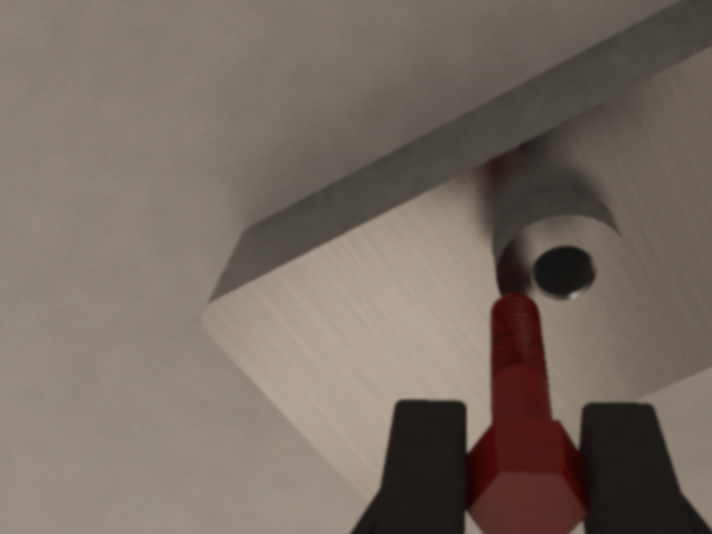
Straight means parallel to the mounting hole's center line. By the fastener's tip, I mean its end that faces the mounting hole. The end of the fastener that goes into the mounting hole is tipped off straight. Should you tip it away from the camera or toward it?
toward

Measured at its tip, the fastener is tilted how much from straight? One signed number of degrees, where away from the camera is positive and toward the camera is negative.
+4°

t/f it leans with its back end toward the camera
true

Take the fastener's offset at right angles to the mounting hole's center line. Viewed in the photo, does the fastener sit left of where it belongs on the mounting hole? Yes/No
Yes

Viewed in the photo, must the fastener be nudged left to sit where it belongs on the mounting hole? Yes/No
No

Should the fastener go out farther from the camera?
No

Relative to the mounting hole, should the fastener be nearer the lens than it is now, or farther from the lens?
Nearer

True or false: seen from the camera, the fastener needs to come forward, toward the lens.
True

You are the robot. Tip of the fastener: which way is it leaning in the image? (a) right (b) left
a

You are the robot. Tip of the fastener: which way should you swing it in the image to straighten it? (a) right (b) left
b
